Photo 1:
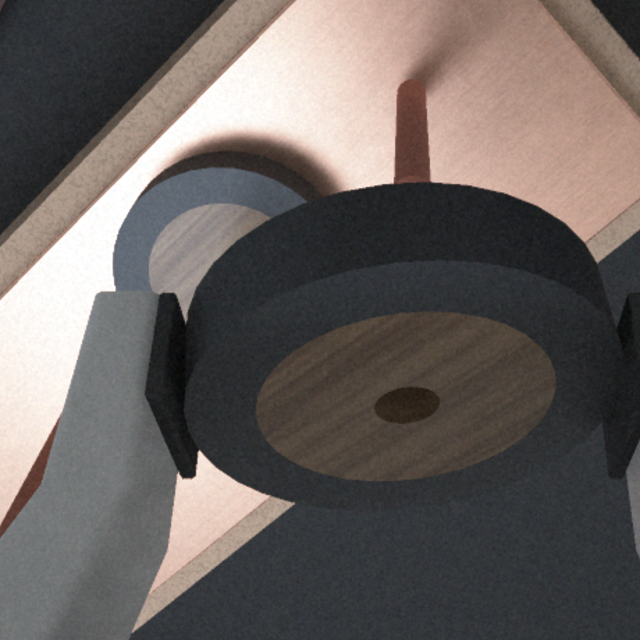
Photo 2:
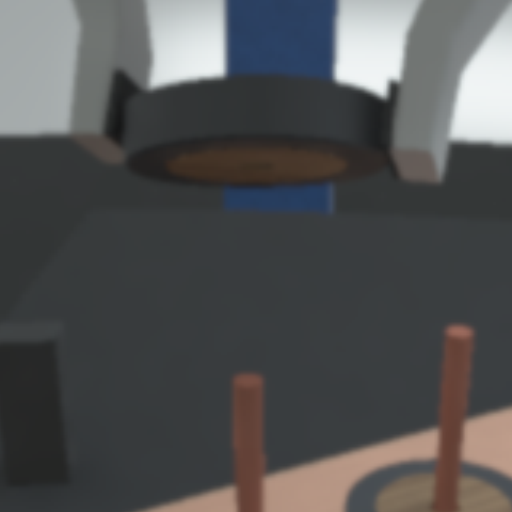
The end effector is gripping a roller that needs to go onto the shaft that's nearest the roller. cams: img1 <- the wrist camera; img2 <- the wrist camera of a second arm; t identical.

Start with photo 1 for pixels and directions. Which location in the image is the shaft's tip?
(412,193)
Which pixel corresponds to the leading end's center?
(396,326)
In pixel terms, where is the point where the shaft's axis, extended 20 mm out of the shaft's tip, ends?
(413,240)
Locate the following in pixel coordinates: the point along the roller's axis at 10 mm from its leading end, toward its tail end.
(405,390)
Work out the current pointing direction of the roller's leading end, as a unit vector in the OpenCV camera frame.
[-0.11, -0.78, 0.62]
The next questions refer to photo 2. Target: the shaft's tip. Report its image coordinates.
(247,380)
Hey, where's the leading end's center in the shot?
(256,166)
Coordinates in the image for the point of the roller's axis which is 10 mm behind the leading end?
(257,119)
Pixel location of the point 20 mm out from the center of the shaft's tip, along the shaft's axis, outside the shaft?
(246,295)
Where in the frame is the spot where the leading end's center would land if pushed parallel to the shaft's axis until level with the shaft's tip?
(257,381)
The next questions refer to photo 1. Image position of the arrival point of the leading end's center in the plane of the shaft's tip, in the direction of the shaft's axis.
(399,194)
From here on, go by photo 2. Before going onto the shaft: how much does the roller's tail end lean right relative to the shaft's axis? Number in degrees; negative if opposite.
0
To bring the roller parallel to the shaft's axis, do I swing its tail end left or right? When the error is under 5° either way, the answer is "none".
none
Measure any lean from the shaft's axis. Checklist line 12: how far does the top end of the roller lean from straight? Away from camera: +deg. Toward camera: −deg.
25°
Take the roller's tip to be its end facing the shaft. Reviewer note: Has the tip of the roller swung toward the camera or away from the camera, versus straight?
The tip has swung 25° toward the camera.
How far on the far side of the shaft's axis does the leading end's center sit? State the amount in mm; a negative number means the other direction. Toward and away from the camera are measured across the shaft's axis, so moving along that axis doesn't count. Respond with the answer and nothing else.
-1
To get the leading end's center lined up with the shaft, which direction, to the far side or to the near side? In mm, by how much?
1 mm to the far side
